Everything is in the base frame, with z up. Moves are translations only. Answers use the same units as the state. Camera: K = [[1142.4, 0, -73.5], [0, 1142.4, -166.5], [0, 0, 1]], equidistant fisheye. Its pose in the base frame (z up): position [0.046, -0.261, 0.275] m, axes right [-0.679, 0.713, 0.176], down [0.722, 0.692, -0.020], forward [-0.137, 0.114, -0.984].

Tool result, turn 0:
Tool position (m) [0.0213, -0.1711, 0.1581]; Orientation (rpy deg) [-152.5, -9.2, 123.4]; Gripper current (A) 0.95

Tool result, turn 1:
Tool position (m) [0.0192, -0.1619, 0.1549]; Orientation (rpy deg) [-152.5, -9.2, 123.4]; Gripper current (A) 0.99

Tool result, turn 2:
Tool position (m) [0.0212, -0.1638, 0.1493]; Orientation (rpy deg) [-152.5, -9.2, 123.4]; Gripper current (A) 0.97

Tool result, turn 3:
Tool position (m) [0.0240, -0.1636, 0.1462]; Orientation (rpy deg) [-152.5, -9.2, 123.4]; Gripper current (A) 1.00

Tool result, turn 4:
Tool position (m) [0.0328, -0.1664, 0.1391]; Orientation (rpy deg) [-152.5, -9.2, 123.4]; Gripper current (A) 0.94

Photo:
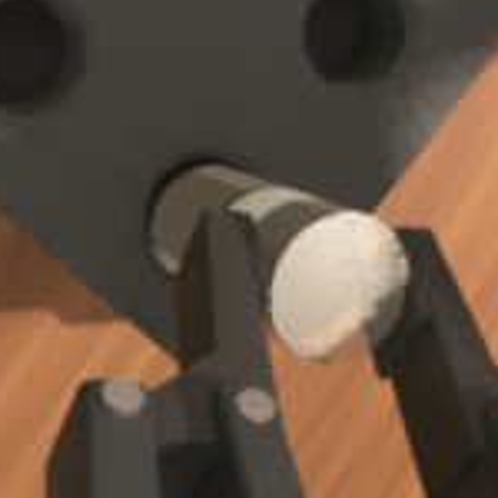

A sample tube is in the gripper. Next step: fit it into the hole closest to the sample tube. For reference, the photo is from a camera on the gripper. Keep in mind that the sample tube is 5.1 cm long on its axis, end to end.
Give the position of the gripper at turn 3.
[0.0240, -0.1636, 0.1462]
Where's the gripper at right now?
[0.0328, -0.1664, 0.1391]
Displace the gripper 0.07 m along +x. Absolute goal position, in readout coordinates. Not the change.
[0.1028, -0.1664, 0.1391]
